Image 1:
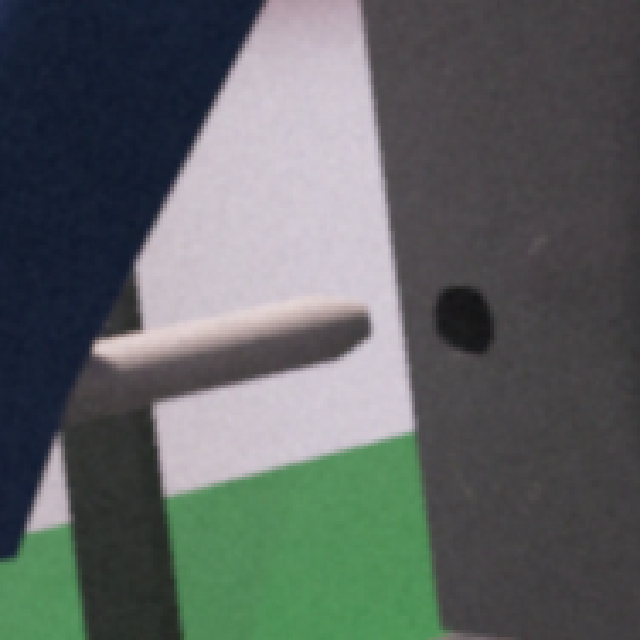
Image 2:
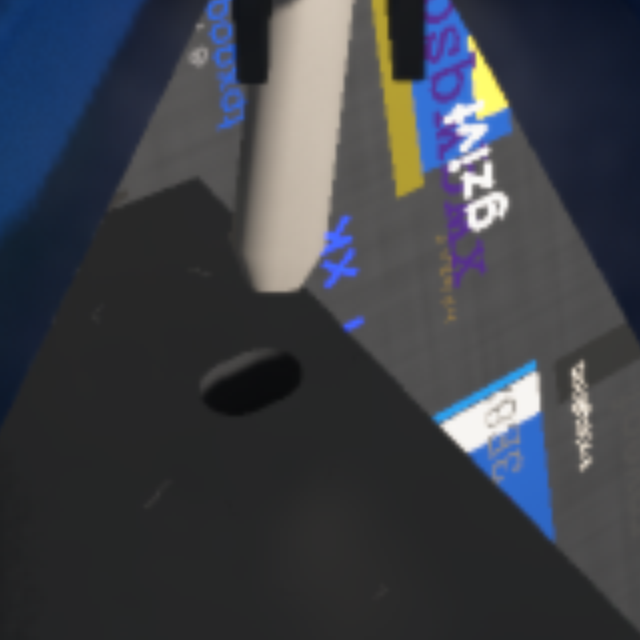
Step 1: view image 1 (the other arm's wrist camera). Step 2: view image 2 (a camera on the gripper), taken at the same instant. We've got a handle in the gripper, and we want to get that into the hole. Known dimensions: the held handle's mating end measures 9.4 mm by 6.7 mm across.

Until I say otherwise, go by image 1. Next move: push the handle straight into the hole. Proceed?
Not yet. Swing the handle's tail end 15° nearer to the camera, pivoting on its leading end. Twist it 7° anticlockwise, as seen from its tail end. Move the handle 2.5 mm toward the bottom of the picture and 2.2 mm nearer to the camera. Then push it straight in.
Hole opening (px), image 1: (463, 322)
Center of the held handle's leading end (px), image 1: (361, 319)
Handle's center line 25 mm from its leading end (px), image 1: (133, 371)
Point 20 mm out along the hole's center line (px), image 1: (312, 354)
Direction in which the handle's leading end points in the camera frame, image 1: [0.86, -0.16, 0.49]
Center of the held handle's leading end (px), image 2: (273, 281)
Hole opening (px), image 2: (251, 381)
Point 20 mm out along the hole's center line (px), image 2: (231, 203)
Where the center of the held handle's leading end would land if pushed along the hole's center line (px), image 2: (284, 384)
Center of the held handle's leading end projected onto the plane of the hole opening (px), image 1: (447, 302)

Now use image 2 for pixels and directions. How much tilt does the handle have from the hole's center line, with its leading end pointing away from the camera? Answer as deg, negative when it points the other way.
-9

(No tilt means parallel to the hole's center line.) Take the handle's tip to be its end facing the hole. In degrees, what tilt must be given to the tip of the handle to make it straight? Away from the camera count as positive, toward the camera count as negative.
+9°
